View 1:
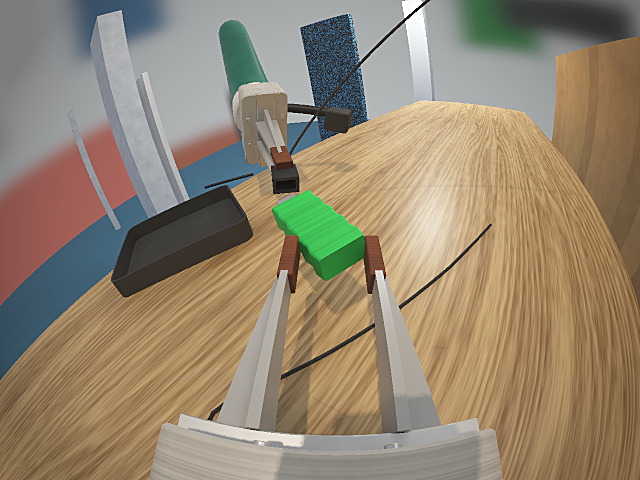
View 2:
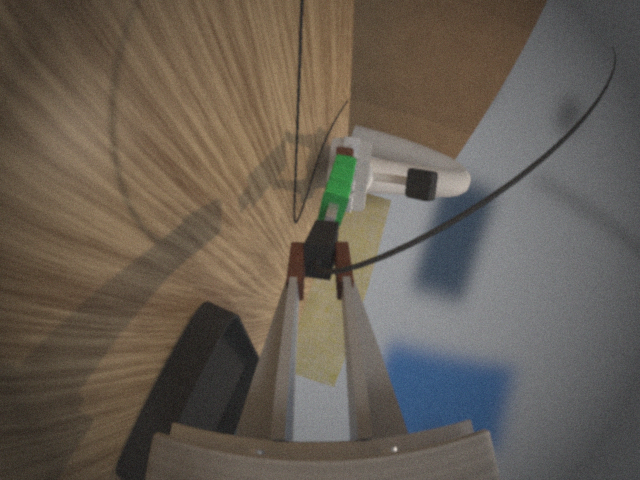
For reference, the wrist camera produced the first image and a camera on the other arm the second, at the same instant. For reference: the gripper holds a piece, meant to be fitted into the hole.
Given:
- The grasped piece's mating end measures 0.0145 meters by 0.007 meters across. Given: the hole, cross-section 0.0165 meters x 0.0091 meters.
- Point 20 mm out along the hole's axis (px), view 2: (331, 222)
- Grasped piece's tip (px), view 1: (286, 201)
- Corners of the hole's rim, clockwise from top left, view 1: (275, 181), (296, 179), (296, 189), (276, 191)
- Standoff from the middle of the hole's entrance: 22.0 mm
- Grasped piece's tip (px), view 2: (328, 223)
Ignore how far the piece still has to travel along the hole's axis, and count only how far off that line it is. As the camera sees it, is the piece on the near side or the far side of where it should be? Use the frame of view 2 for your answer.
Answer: the far side
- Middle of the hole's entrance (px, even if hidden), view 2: (326, 236)
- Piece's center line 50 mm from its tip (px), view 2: (339, 183)
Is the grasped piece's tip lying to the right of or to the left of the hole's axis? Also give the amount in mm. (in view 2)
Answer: Left, 1.8 mm
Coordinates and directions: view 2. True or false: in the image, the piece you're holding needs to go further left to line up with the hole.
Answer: False
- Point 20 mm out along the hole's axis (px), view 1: (288, 196)
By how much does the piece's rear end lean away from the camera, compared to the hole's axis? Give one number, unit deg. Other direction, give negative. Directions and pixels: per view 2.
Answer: -19
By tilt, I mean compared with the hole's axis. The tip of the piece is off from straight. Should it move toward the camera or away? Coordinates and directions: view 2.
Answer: toward
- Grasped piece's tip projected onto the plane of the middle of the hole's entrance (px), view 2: (323, 238)
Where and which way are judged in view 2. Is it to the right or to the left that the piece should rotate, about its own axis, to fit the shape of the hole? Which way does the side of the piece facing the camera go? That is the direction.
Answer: Left
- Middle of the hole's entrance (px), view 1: (286, 185)
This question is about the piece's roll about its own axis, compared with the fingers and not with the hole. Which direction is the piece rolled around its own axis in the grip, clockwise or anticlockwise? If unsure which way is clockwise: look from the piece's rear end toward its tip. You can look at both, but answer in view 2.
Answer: Anticlockwise
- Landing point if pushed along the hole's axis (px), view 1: (283, 188)
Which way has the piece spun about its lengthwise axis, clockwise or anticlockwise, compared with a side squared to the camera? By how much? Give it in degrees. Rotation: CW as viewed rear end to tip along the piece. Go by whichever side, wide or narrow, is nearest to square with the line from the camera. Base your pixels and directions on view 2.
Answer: Anticlockwise, 1 degree
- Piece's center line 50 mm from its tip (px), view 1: (320, 234)
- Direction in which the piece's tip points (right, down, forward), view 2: [-0.21, 0.74, -0.64]
